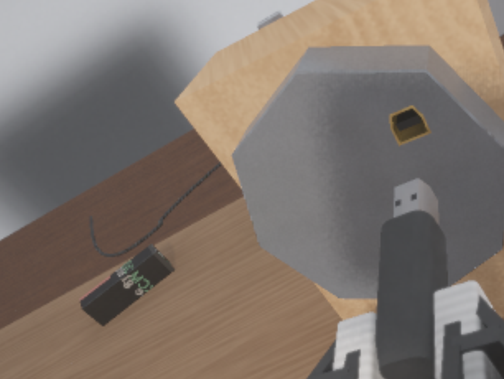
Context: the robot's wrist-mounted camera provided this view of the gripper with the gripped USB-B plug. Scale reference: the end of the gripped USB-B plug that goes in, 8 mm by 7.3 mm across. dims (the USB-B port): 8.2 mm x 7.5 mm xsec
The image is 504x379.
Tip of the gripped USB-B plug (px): [414, 194]
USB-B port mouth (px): [408, 124]
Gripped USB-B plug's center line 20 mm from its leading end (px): [413, 262]
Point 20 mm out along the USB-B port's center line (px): [402, 164]
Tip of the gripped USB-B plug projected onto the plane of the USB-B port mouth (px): [422, 118]
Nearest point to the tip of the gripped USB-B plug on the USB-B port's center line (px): [396, 201]
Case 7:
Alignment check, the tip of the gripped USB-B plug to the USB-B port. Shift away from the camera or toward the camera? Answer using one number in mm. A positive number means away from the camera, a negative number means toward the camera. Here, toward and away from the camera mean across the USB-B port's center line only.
2
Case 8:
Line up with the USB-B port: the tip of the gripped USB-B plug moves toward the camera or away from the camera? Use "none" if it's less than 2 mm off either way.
Away
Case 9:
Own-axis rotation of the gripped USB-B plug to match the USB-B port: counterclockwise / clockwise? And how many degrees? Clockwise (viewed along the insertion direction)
2° clockwise
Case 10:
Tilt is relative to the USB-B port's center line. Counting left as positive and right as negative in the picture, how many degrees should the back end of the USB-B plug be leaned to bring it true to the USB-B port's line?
4°
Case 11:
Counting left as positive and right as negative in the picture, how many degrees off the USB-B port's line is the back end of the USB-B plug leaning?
-4°
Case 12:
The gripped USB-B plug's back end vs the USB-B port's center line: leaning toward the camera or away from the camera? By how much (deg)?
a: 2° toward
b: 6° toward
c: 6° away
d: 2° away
c
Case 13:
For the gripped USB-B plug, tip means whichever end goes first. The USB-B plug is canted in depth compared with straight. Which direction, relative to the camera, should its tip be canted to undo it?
Away from the camera
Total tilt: 8°
